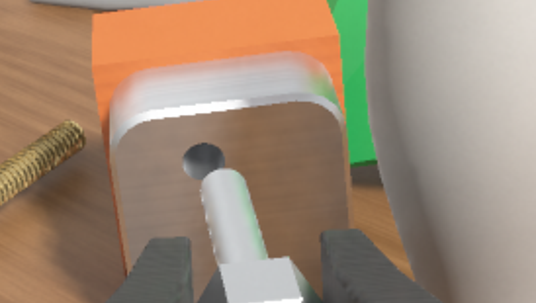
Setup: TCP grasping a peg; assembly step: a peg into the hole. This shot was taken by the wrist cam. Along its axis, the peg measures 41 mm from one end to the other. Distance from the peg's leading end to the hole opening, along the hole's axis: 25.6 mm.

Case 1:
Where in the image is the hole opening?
(203, 161)
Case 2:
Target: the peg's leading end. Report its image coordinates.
(222, 186)
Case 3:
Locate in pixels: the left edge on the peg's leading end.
(205, 189)
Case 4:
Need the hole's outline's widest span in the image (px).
43 px
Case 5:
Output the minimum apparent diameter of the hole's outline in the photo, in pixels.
37 px
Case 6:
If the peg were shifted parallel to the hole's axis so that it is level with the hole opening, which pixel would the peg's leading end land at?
(210, 106)
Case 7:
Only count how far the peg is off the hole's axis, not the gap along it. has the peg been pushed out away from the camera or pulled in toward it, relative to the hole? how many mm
pulled in toward the camera, 10.4 mm
